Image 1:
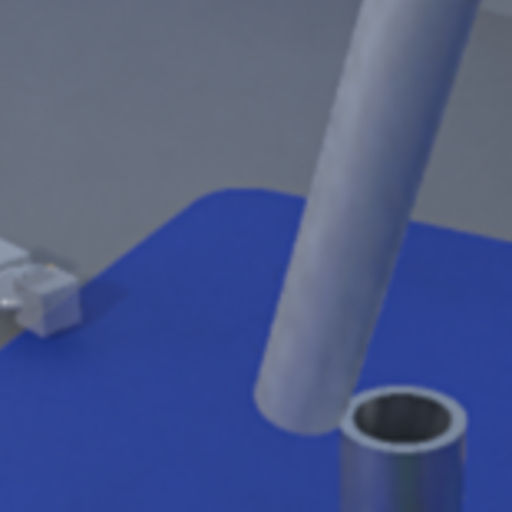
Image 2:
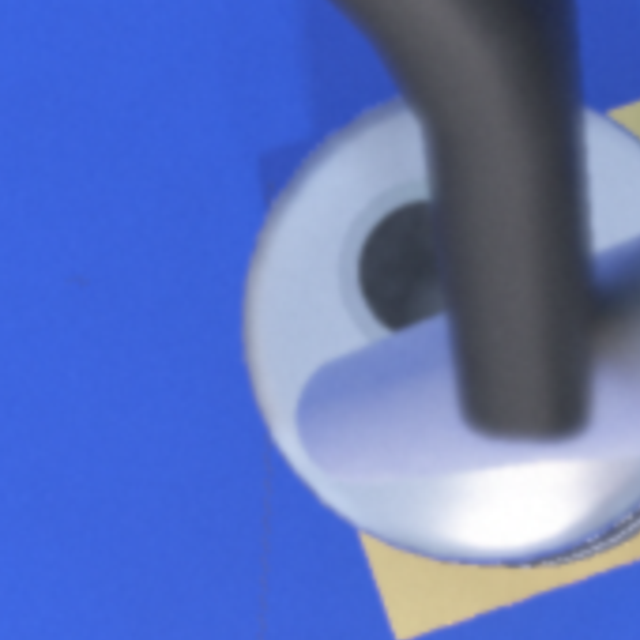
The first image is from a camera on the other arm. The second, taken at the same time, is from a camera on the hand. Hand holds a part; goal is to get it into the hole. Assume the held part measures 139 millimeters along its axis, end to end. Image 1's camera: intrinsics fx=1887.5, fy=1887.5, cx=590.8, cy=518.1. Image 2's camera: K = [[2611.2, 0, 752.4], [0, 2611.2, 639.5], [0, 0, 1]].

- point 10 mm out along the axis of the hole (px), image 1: [404, 339]
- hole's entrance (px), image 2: [429, 271]
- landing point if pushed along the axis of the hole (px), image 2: [372, 423]
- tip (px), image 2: [361, 418]
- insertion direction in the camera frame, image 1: [-0.07, 0.83, 0.55]
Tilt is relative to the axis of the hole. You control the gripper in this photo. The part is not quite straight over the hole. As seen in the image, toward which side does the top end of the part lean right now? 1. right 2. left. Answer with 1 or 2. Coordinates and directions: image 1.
1
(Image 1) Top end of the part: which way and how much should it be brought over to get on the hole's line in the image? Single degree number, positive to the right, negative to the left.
-13°
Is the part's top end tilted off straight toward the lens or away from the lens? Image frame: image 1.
Toward the lens, 13 degrees.
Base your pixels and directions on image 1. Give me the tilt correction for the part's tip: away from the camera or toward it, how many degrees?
Toward the camera, 13°
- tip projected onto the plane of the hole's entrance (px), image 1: [301, 446]
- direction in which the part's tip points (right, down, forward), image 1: [-0.32, 0.67, 0.67]
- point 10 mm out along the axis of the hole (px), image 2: [412, 255]
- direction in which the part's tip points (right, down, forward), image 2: [-0.31, -0.04, 0.95]
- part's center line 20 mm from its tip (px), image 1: [343, 259]
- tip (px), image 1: [301, 401]
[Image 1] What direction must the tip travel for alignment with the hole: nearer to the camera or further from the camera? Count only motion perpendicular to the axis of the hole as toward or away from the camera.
further
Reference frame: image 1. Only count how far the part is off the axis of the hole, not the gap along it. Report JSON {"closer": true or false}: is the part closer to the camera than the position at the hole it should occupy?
{"closer": true}
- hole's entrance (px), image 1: [402, 418]
